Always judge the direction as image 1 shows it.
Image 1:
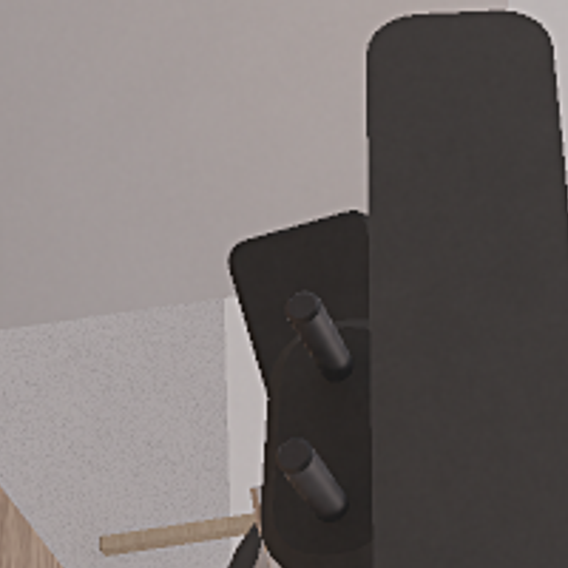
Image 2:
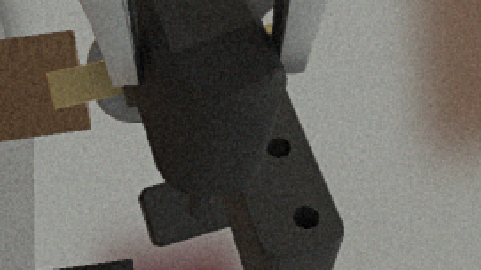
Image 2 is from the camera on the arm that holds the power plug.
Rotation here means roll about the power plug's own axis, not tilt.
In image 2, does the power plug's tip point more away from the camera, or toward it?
away
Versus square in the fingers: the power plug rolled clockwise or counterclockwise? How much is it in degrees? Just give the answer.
clockwise, 14 degrees
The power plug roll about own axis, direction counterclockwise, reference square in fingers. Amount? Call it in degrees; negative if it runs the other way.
-14
